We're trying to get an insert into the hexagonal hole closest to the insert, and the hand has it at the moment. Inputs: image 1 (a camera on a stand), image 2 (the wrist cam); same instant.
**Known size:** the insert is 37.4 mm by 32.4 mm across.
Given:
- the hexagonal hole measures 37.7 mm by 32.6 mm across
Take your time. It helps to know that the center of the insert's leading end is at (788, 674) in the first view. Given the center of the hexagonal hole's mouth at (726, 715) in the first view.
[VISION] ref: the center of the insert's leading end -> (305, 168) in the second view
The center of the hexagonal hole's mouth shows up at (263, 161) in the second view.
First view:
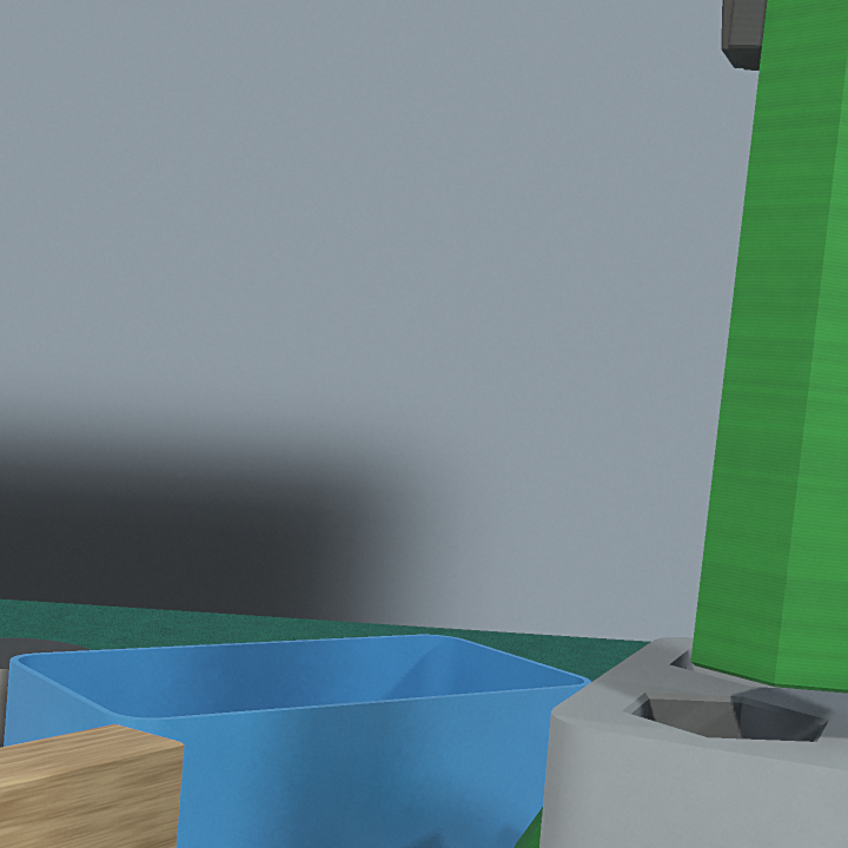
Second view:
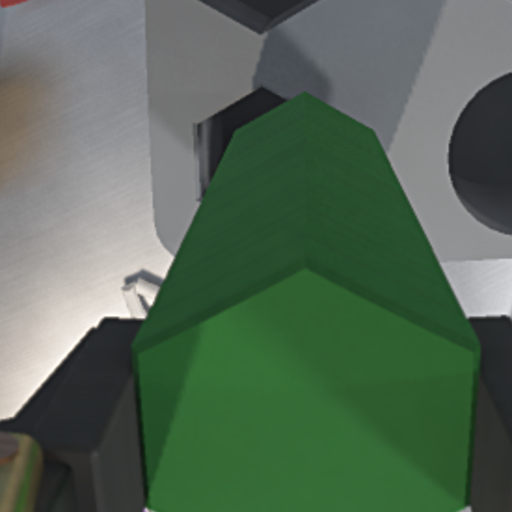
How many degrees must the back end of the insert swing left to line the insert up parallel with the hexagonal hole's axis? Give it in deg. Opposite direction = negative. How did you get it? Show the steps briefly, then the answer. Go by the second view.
Tip at (305, 168)
50 mm back along its center line: (305, 227)
If it were straight, that would be at (299, 237)
The difference has a component of 5.4 px right
At about 5.62 px/mm, that's 5.4 / 5.62 = 1.0 mm
Its back end leans asin(1.0 / 50) = 1° that way, so its tip points left
Answer: +1

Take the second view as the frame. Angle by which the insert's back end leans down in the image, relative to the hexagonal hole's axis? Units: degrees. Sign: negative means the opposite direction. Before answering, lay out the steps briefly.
Tip at (305, 168)
50 mm back along its center line: (305, 227)
If it were straight, that would be at (299, 237)
The difference has a component of 9.9 px up in the image
At about 5.25 px/mm, that's 9.9 / 5.25 = 1.9 mm
Its back end leans asin(1.9 / 50) = 2° that way, so its tip points down in the image
Answer: -2

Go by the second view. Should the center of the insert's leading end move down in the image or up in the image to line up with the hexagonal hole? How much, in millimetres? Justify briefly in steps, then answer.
Tip at (305, 168), hexagonal hole at (263, 161)
Gap along the axis ≈ 9.1 mm
Pushed straight in, it lands at (305, 159)
Its miss has a component of 2.2 px up in the image
Scale that way ≈ 3.92 px/mm
Offset = 2.2 / 3.92 = 0.6 mm
Answer: 0.6 mm down
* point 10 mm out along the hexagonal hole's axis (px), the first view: (731, 661)
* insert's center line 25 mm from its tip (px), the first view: (804, 536)
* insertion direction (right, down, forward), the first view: [-0.08, 1.00, 0.03]
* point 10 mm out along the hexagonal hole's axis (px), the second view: (260, 171)
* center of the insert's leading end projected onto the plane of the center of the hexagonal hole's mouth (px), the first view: (784, 724)
